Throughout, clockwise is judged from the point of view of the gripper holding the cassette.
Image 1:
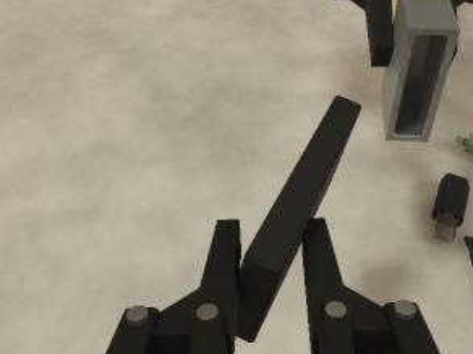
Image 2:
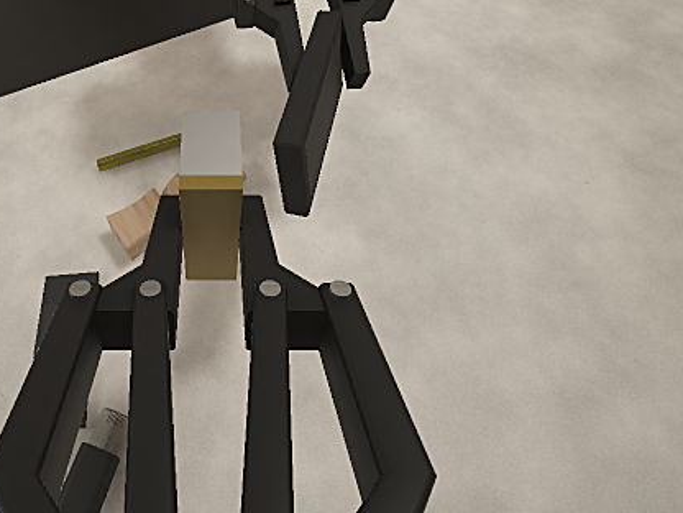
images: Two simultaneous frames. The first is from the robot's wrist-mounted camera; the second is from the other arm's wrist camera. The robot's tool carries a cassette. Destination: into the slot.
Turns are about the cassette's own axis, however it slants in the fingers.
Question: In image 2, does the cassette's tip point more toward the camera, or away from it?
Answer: Toward
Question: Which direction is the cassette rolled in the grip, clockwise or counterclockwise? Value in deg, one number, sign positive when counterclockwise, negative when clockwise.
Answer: -12
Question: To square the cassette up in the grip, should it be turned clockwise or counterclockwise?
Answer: Counterclockwise
